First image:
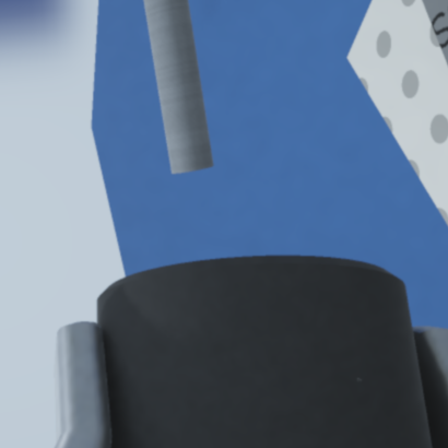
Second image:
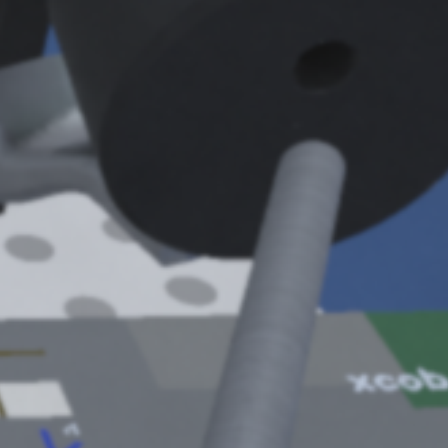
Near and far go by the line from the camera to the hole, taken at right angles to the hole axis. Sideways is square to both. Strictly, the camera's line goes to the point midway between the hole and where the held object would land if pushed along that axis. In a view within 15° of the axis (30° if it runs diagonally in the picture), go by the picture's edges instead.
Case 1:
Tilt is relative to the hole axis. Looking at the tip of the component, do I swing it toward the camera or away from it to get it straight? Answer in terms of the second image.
Toward

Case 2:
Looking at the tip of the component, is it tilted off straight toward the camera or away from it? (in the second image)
Away

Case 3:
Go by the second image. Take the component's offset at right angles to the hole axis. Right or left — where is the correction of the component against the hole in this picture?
Right

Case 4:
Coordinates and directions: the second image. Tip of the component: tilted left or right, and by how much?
Right by 13°

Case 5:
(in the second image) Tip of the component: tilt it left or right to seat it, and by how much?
Left by 13°

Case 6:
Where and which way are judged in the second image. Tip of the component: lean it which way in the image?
Left
